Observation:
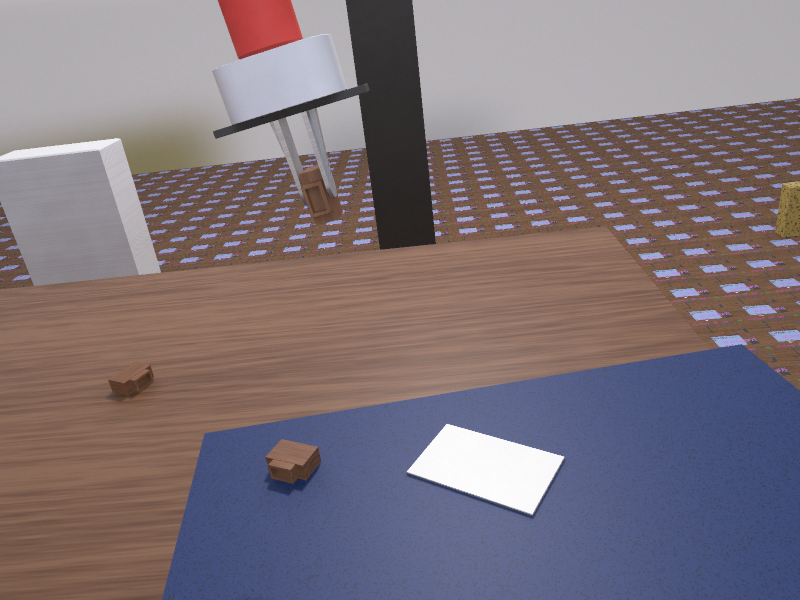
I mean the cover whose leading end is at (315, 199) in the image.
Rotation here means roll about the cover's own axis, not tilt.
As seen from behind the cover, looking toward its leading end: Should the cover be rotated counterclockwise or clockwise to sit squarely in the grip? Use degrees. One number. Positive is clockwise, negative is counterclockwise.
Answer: 0
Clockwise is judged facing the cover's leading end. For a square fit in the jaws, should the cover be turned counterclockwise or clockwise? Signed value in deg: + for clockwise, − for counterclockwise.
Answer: 0
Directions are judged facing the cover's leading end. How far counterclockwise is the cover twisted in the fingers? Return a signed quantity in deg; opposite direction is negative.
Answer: 0
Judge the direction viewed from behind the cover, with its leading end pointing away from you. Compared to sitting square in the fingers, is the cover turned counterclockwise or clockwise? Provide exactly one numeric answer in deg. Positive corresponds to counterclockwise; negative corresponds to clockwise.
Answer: 0
